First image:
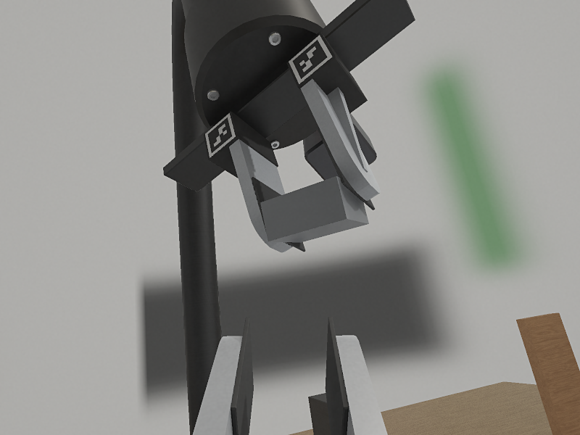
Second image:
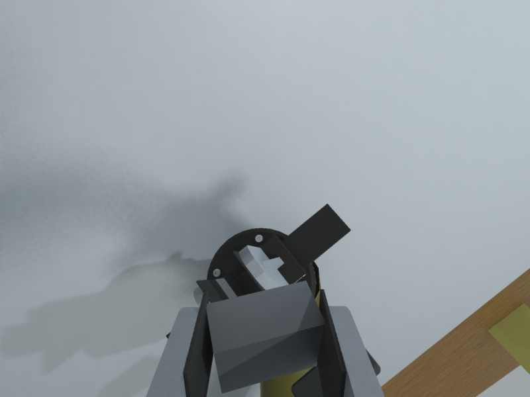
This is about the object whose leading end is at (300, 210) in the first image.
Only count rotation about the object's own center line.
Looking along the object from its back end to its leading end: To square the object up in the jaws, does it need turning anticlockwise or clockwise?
clockwise

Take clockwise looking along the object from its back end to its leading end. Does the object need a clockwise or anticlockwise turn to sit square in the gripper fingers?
clockwise

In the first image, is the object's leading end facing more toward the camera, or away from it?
toward
